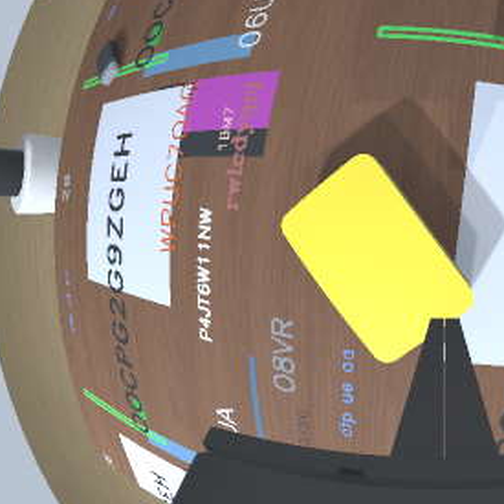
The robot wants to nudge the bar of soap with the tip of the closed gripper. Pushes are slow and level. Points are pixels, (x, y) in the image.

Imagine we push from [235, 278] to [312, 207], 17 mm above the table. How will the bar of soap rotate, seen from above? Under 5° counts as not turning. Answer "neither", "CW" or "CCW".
CW
